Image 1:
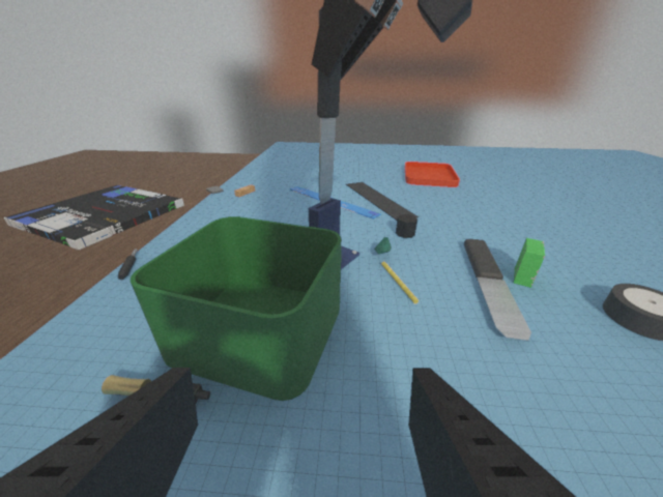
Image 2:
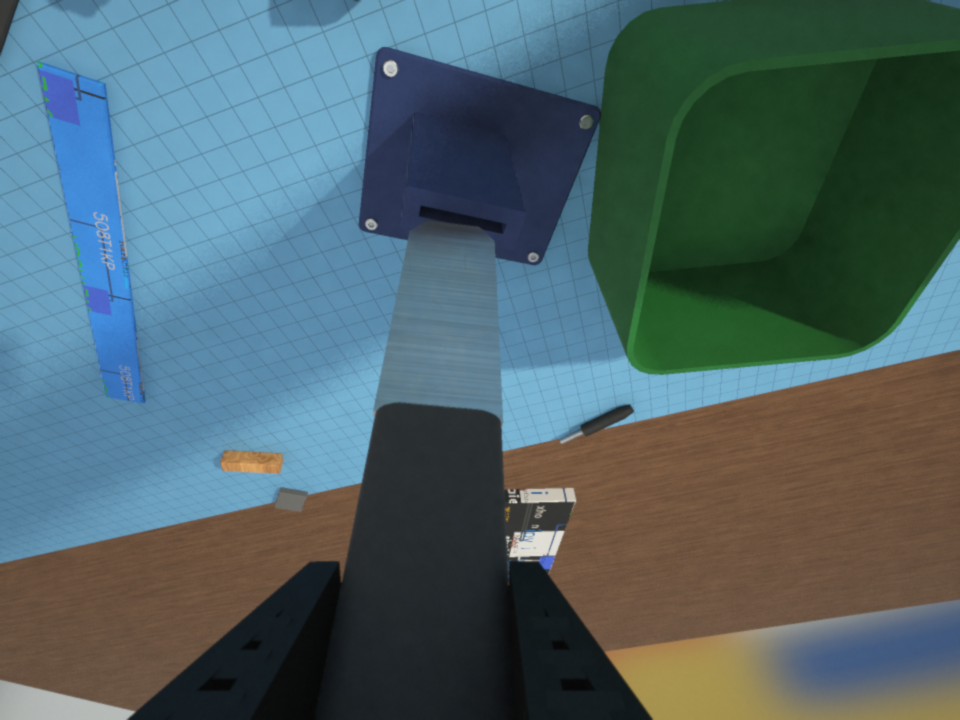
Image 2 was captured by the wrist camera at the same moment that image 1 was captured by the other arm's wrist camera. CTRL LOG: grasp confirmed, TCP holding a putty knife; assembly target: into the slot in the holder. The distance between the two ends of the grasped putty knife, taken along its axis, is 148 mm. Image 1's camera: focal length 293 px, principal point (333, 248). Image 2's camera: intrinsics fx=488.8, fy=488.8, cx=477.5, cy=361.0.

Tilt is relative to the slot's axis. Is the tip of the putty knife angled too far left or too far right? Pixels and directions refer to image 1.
Too far left

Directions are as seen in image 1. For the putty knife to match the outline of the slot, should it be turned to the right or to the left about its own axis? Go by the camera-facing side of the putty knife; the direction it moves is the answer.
Left

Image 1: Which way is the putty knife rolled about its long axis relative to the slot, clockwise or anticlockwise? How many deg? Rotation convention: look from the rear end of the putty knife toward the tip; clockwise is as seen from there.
Anticlockwise, 7°

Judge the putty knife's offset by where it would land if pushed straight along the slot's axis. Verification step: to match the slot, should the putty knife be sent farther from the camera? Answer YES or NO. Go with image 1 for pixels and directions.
NO

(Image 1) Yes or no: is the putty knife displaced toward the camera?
No

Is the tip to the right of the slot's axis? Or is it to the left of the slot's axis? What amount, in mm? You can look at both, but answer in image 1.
Right, 0.4 mm

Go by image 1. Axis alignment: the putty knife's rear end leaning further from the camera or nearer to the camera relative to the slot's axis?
Further

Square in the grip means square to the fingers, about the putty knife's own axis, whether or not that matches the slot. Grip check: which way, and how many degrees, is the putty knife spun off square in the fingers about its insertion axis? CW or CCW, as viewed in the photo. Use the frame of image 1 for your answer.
CW 8°

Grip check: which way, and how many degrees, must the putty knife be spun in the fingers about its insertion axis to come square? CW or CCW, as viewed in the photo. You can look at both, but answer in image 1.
CCW 8°
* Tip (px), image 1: (325, 201)
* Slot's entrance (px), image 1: (324, 204)
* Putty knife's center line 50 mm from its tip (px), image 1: (327, 148)
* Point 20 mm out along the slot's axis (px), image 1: (324, 183)
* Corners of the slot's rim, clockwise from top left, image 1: (314, 207), (331, 199), (334, 200), (317, 208)
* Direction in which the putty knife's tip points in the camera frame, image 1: [-0.04, 0.89, 0.46]
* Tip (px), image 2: (453, 224)
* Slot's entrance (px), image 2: (463, 220)
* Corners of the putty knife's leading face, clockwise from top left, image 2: (427, 220), (479, 226), (478, 229), (427, 222)
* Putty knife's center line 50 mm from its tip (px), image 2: (445, 333)
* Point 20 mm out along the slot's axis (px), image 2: (465, 256)
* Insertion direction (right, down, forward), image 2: [-0.06, -0.70, 0.71]
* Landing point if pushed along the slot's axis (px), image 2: (453, 222)
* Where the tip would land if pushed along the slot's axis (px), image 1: (325, 202)
